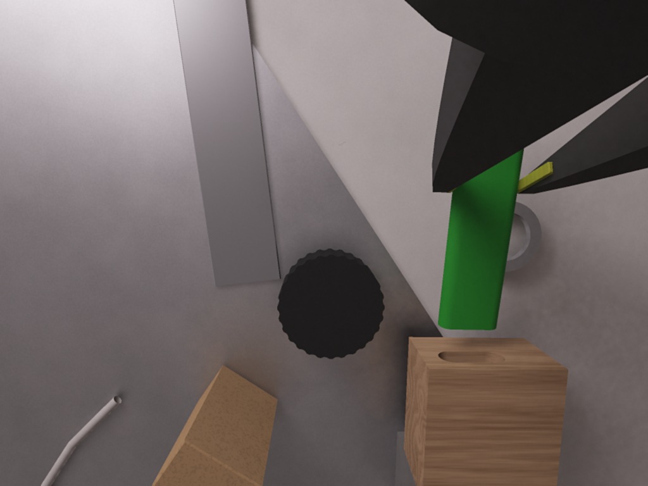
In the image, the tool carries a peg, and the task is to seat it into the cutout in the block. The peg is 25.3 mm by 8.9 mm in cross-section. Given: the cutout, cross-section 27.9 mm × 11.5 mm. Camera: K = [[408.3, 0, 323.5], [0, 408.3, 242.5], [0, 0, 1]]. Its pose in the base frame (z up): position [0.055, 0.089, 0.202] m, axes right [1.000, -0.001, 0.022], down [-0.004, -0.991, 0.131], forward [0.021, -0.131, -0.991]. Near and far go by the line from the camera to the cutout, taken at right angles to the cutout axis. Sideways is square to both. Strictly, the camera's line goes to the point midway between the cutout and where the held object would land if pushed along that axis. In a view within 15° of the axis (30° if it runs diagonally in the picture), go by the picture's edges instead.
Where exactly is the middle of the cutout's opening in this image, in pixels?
(471, 356)
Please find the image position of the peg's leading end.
(466, 325)
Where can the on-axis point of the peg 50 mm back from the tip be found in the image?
(481, 212)
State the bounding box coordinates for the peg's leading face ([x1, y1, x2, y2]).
[437, 320, 496, 330]
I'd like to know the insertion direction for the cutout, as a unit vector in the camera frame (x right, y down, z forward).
[-0.02, 0.99, 0.13]
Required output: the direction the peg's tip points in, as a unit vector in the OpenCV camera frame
[-0.02, 0.96, 0.28]
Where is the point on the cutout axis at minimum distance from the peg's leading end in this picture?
(473, 330)
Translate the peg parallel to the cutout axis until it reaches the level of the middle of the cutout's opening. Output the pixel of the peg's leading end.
(465, 351)
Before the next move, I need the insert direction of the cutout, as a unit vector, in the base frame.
[-0.02, -1.00, 0.00]
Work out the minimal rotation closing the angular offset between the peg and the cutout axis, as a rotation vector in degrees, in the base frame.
[-9, 0, 0]
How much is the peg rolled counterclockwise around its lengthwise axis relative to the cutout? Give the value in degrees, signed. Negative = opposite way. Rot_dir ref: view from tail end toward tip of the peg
0
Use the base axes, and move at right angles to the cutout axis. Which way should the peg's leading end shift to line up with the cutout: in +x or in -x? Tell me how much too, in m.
0.000 m
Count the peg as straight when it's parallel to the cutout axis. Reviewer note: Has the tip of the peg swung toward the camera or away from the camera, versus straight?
The tip has swung 8° away from the camera.
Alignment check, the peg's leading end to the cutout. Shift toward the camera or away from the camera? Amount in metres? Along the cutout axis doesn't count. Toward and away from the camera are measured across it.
Toward, 0.006 m
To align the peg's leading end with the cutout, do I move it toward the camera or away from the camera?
Toward
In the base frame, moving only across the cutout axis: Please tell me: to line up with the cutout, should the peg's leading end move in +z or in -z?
+z
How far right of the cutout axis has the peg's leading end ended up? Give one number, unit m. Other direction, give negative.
-0.003
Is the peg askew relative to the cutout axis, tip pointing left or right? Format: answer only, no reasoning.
Left
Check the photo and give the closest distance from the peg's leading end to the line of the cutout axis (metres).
0.006 m
